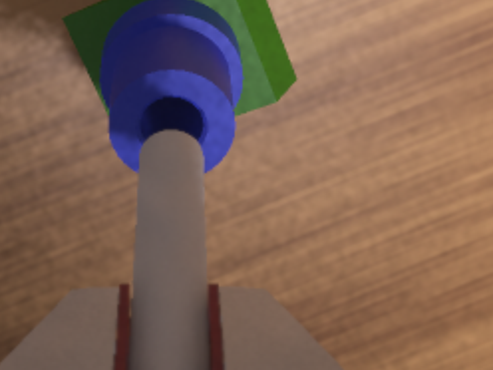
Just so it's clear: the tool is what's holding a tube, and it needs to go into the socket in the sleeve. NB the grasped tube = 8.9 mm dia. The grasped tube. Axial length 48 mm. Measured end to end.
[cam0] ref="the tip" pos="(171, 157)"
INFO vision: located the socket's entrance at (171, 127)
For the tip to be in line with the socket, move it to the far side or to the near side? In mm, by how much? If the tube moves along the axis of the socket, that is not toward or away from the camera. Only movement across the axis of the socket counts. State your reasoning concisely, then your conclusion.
Tip at (171, 157), socket at (171, 127)
Gap along the axis ≈ 8.8 mm
Pushed straight in, it lands at (171, 127)
Its miss has a component of 0.0 px to the far side
Scale that way ≈ 6.01 px/mm
Offset = 0.0 / 6.01 = 0.0 mm
Answer: 0.0 mm

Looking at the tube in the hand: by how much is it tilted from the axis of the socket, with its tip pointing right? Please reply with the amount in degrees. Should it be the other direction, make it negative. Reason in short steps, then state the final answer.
Tip at (171, 157)
30 mm back along its center line: (169, 297)
If it were straight, that would be at (172, 286)
The difference has a component of 2.4 px left
At about 8.53 px/mm, that's 2.4 / 8.53 = 0.3 mm
Its tail end leans asin(0.3 / 30) = 1° that way, so its tip points right
Answer: 1

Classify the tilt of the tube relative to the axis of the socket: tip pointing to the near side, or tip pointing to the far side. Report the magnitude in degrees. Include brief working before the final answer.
Tip at (171, 157)
30 mm back along its center line: (169, 297)
If it were straight, that would be at (172, 286)
The difference has a component of 10.8 px to the far side
At about 6.98 px/mm, that's 10.8 / 6.98 = 1.5 mm
Its tail end leans asin(1.5 / 30) = 3° that way, so its tip points to the near side
Answer: 3 degrees to the near side
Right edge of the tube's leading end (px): (203, 157)
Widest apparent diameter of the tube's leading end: 64 px
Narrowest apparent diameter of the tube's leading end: 53 px
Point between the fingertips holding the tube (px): (169, 306)
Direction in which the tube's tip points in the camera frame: [0.01, -0.49, 0.87]
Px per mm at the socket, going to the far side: 6.0
